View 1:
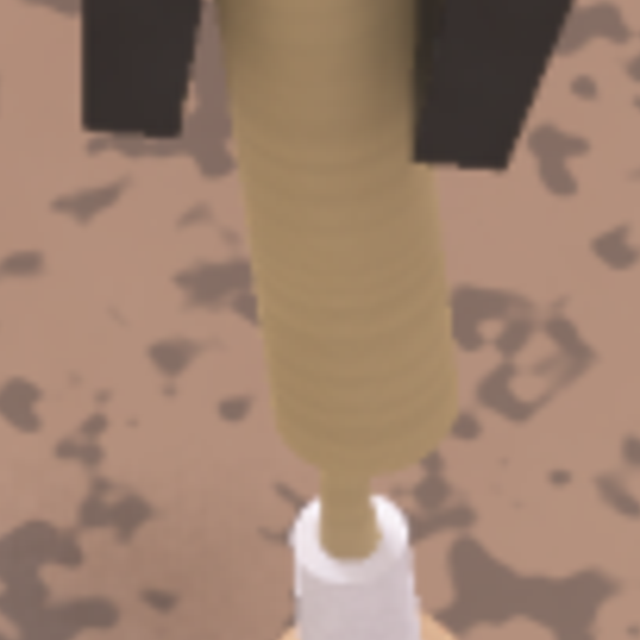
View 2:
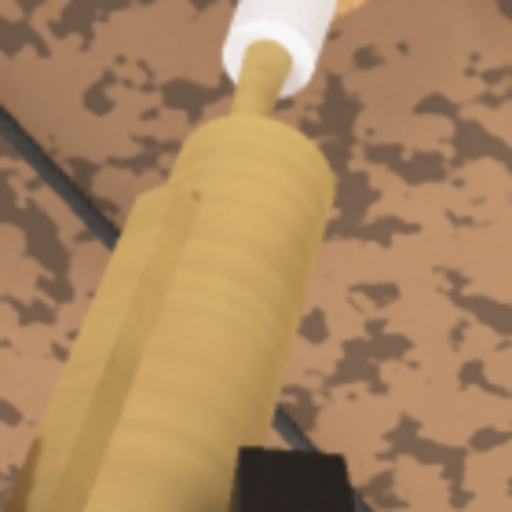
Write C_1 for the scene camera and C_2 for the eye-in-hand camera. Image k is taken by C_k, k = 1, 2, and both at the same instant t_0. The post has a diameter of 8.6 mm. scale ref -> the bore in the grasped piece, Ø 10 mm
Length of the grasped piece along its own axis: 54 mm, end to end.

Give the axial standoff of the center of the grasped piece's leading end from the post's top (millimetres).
4.1 mm
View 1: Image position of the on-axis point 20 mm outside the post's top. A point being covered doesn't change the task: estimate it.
[320, 249]
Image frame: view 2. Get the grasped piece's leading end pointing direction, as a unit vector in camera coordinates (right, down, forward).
[0.26, -0.62, 0.74]
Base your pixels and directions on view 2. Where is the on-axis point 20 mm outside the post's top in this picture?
[184, 305]
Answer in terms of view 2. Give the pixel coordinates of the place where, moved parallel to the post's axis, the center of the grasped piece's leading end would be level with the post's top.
[265, 146]
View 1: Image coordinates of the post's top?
[339, 437]
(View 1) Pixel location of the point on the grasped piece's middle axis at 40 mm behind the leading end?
[317, 11]
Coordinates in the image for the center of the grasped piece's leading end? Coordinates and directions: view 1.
[365, 404]
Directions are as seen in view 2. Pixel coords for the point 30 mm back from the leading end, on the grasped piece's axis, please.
[157, 466]
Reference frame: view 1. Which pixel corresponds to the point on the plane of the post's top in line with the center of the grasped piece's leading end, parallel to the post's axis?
[369, 441]
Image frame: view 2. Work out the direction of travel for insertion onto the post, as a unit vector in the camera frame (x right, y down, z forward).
[0.24, -0.62, 0.75]
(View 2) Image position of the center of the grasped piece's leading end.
[255, 177]
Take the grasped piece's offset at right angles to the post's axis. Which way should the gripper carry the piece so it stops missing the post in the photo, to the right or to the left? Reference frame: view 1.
It should carry it to the left.
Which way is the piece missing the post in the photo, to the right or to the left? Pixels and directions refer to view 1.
It's missing it to the right.
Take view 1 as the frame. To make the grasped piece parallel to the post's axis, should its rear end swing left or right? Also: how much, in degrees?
right, 1°
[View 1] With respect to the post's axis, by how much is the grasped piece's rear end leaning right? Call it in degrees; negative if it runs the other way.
-1
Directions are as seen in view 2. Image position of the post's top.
[241, 137]
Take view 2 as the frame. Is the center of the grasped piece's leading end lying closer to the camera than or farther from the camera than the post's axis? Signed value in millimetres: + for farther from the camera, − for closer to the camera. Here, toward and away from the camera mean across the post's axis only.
0.1
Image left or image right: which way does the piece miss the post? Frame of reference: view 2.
Image right
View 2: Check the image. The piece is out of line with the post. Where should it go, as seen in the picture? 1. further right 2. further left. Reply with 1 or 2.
2
